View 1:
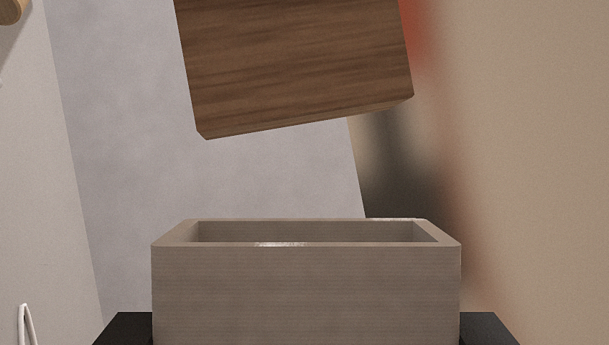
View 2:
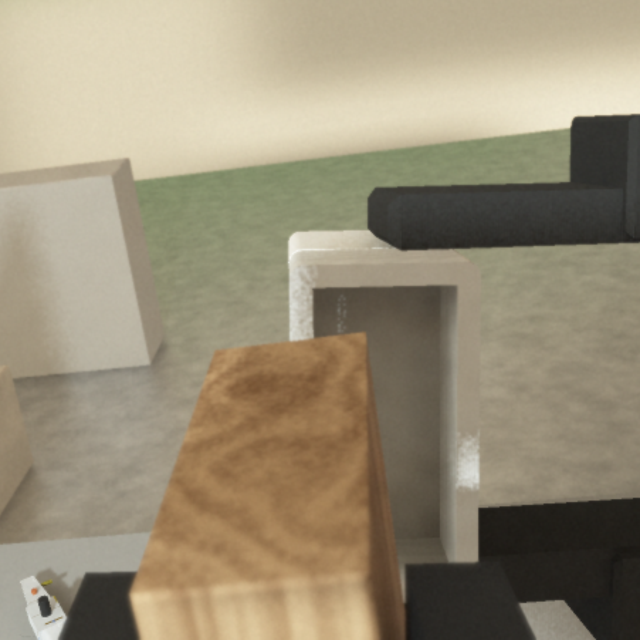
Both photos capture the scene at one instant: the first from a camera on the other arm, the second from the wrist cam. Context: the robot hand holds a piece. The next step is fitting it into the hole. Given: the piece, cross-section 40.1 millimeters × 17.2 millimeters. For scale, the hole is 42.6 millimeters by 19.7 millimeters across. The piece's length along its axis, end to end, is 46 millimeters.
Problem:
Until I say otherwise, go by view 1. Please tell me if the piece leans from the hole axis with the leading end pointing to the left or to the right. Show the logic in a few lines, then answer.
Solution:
Leading end at (303, 120)
20 mm back along its center line: (285, 19)
If it were straight, that would be at (303, 16)
The difference has a component of 18.2 px to the left
At about 5.13 px/mm, that's 18.2 / 5.13 = 3.5 mm
Its rear end leans asin(3.5 / 20) = 10° that way, so its leading end points to the right
So: Right

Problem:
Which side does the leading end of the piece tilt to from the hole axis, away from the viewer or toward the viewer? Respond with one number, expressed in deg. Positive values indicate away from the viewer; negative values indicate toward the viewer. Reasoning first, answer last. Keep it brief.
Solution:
If it were straight, the piece would be seen about 91° from end-on
It's seen about 96° from end-on
Its rear end leans 96 - 91 = 5° away from the viewer, so its leading end points toward the viewer
So: -5

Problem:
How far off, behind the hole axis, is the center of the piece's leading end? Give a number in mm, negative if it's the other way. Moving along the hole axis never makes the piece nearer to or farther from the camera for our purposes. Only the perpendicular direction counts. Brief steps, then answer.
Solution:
View 1: leading end at (303, 120), hole at (305, 230)
View 2: leading end at (316, 494), hole at (386, 438)
Let g be the gap along the axis, d the offset away from view 1's camera, and s the offset to the right in view 1
s ≈ -0.5 mm
In view 1 it looks 21.5 mm out along the axis: 0.98 g + 0.19 d = 21.5
In view 2 it looks -10.0 mm across the axis (right is positive): -0.96 d + 0.29 s = -10.0
Solving: g = 19.9 mm, d = 10.3 mm
So: 10.3

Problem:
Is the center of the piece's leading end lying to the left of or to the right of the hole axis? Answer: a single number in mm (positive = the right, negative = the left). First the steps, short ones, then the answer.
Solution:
Leading end at (303, 120), hole at (305, 230)
Gap along the axis ≈ 19.9 mm
Pushed straight in, it lands at (303, 220)
Its miss has a component of 2.4 px to the left
Scale that way ≈ 5.28 px/mm
Offset = 2.4 / 5.28 = 0.5 mm
So: -0.5

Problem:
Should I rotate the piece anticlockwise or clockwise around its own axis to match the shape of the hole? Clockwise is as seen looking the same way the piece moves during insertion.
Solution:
Clockwise

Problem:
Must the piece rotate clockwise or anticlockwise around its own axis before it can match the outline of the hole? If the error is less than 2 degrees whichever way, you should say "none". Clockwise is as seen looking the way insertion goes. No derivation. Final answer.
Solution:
Clockwise
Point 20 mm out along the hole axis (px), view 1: (305, 118)
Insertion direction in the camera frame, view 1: [0.00, 1.00, 0.08]
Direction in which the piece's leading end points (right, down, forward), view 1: [0.18, 0.98, 0.00]
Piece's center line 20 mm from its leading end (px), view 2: (307, 598)
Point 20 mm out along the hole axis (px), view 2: (402, 489)
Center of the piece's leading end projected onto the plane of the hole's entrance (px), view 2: (312, 443)

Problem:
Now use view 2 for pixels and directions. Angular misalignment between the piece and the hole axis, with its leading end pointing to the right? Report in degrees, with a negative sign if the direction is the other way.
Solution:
6

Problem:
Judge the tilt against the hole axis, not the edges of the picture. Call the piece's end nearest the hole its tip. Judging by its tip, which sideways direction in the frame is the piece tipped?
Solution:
Right
